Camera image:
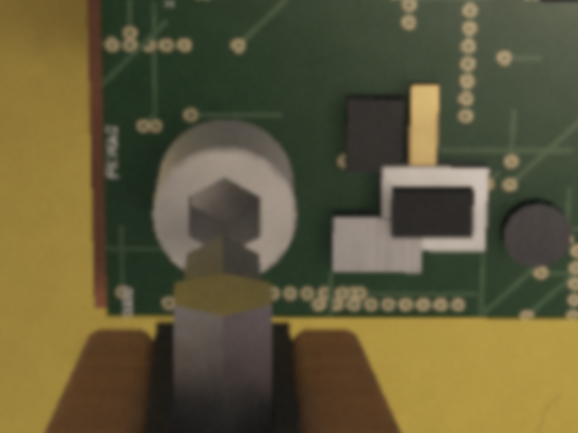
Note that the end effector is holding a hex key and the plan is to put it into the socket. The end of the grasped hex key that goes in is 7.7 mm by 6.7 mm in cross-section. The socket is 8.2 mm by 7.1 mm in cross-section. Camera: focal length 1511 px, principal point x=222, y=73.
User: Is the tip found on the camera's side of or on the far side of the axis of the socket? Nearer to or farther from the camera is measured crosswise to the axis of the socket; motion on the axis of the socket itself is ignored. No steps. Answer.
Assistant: far side
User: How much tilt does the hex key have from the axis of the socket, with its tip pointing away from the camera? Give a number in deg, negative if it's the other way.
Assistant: +0.1
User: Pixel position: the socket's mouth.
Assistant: x=224, y=217
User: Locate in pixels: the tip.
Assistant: x=222, y=272
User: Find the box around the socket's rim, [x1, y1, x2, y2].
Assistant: [188, 179, 261, 254]
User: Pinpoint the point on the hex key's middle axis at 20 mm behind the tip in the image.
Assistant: x=222, y=367
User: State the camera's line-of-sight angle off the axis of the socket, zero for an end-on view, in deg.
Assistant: 19.8
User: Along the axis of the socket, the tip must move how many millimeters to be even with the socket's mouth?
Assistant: 10.4 mm
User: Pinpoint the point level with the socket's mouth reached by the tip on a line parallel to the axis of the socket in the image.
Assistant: x=224, y=232
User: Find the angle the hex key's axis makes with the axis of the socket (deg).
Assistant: 0.8
